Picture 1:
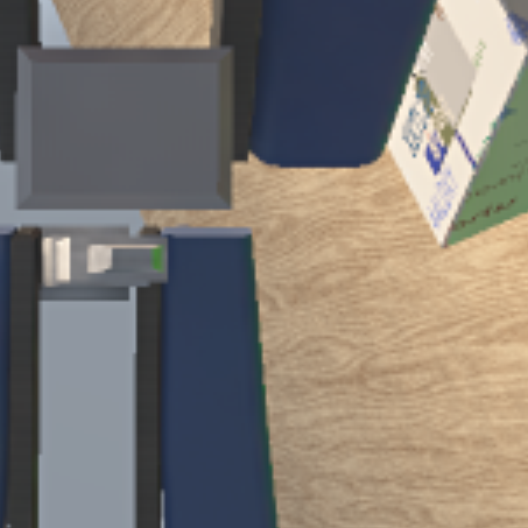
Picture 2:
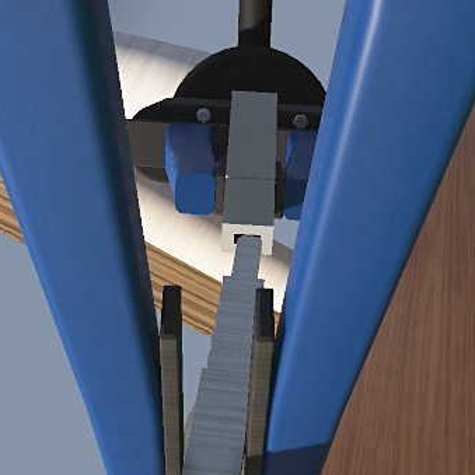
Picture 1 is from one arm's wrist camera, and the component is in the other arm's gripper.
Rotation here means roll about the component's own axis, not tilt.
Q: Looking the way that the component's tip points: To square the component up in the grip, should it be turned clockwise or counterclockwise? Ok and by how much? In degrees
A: 0°

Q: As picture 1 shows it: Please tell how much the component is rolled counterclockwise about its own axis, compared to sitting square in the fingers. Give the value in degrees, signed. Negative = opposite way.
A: 0
